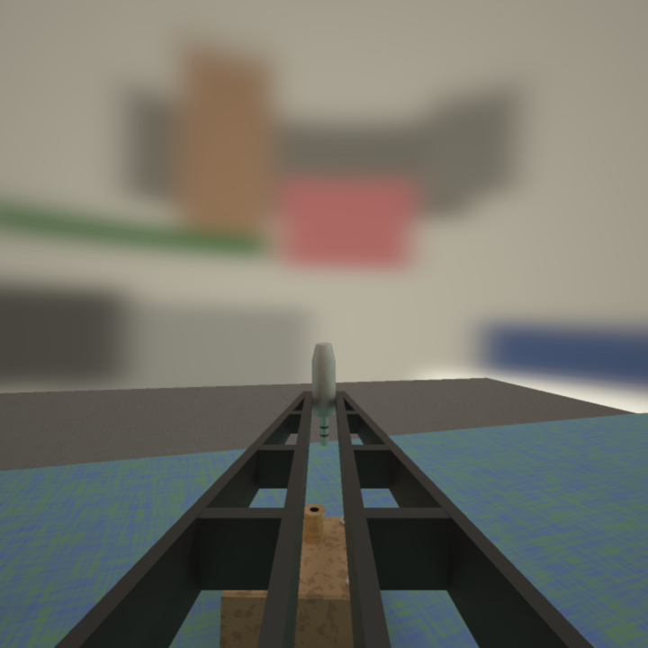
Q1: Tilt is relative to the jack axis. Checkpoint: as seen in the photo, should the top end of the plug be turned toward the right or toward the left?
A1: right

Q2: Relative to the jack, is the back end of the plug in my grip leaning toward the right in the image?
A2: No

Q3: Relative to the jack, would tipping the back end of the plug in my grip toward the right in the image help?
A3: Yes

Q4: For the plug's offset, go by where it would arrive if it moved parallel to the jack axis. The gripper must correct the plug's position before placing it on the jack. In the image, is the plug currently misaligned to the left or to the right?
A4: To the right

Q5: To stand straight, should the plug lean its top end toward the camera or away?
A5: away

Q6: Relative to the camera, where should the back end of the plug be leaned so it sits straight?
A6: Away from the camera

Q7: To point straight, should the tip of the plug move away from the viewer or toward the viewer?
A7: toward
